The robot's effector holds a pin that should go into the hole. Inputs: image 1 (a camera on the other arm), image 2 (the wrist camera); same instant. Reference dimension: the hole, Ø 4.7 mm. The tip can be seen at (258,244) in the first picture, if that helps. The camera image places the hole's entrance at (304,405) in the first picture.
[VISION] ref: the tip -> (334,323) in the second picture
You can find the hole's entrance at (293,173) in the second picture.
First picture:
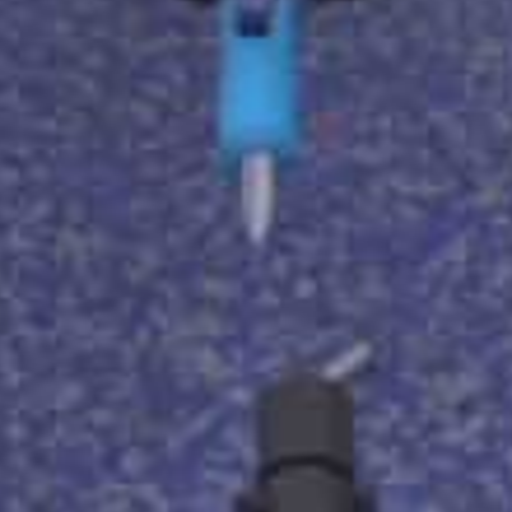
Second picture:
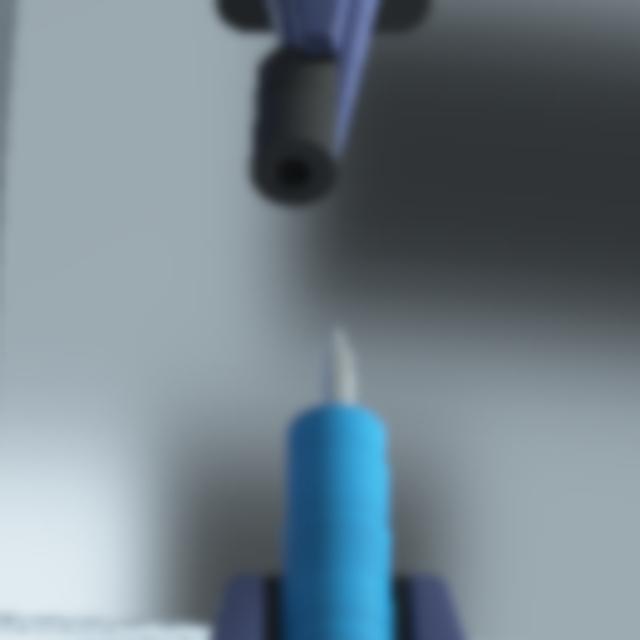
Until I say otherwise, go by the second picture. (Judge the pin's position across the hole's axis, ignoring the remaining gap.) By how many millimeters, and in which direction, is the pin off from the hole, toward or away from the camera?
5.3 mm away from the camera
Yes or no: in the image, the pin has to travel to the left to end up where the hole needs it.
Yes
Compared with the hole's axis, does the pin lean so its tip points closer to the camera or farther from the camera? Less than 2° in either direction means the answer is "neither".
neither
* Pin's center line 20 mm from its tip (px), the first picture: (257,145)
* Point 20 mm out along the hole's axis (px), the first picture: (302,285)
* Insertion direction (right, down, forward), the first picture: [0.00, 0.81, -0.59]
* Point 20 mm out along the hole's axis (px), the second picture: (290,276)
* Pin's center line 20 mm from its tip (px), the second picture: (335,450)
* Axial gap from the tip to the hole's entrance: 22.4 mm
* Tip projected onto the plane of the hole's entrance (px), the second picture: (333,206)
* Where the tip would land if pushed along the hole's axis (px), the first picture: (256,375)
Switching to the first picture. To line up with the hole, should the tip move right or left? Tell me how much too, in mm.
5.5 mm right
